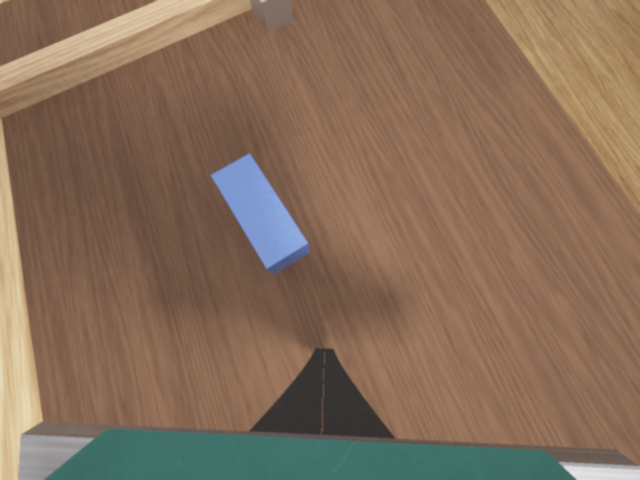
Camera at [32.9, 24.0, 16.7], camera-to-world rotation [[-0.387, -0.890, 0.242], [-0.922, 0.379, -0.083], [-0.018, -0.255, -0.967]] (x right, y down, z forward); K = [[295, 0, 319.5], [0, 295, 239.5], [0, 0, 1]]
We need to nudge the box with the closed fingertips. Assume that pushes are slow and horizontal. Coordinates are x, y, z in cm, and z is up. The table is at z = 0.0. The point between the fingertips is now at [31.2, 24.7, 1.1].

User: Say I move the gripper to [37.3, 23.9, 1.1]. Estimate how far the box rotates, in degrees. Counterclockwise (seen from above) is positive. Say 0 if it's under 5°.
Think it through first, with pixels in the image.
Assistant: The push goes from [324, 355] to [295, 240].
In the image, it goes mostly up.
The center of mass is at [261, 214].
The push's line passes right of the center of mass.
Pushing up, right of the center of mass, turns it counterclockwise.
Answer: 9

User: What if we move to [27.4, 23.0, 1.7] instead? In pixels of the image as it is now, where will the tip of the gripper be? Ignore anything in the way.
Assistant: [392, 425]

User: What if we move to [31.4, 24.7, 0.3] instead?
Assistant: [323, 350]

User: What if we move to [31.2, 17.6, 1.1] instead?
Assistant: [452, 298]

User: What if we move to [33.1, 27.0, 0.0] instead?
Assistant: [271, 336]

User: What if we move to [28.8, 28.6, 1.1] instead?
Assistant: [268, 442]
